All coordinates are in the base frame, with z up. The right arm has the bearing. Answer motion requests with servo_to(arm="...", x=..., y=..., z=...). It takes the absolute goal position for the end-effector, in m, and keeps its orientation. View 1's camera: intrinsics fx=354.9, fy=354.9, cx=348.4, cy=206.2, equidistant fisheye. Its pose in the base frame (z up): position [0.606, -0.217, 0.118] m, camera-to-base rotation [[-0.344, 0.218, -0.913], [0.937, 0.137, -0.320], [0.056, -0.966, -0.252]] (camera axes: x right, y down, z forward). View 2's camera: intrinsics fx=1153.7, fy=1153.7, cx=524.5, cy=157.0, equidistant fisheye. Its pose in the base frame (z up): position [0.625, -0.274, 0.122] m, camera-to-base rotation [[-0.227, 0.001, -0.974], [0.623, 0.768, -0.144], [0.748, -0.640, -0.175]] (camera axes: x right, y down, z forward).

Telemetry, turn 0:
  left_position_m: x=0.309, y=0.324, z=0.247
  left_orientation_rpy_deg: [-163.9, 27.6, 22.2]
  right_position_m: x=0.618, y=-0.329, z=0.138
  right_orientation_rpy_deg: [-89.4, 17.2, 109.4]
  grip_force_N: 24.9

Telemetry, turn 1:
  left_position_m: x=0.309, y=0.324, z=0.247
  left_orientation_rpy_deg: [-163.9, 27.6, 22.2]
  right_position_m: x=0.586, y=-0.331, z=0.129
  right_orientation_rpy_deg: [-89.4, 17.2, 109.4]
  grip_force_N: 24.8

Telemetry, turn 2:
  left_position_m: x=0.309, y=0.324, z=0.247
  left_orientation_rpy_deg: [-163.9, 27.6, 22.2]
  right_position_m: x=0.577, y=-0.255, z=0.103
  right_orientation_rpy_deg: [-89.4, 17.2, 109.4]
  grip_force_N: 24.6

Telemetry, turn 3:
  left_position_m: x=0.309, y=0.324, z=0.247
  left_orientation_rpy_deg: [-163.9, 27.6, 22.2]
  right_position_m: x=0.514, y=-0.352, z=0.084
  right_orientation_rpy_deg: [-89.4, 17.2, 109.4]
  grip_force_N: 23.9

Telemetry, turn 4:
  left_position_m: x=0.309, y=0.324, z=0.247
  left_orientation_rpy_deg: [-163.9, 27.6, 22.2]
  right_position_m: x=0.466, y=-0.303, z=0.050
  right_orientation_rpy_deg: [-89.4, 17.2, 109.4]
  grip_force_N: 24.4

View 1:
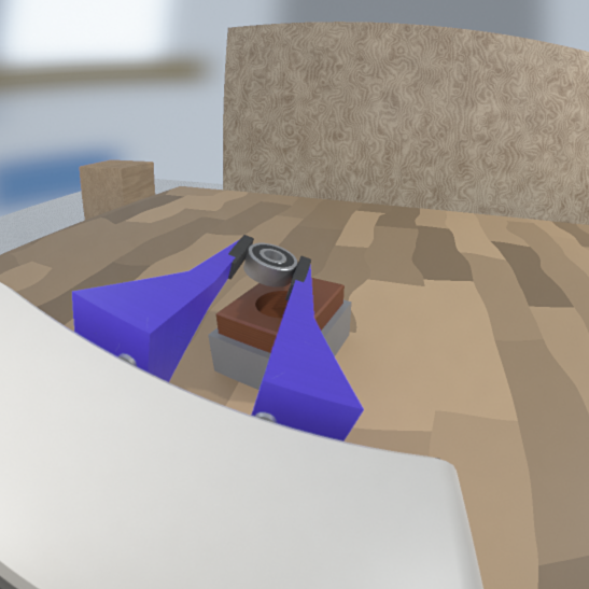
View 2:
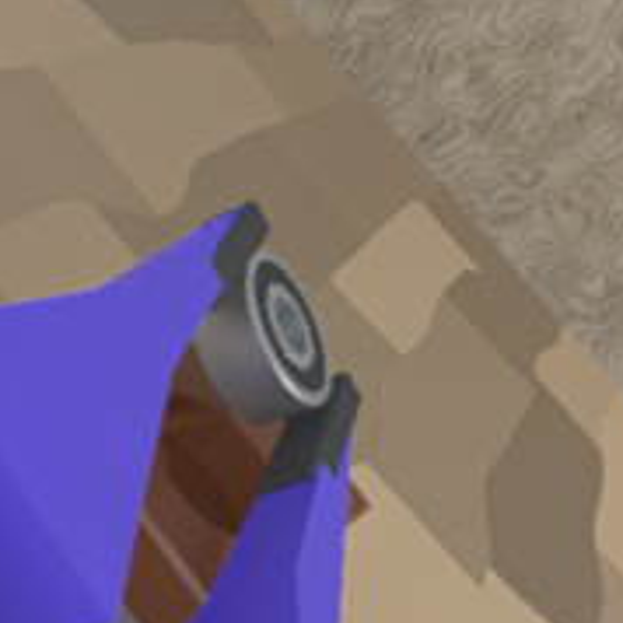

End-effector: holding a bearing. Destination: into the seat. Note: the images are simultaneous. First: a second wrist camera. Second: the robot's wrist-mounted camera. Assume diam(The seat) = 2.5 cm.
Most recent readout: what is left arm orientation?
[-163.9, 27.6, 22.2]
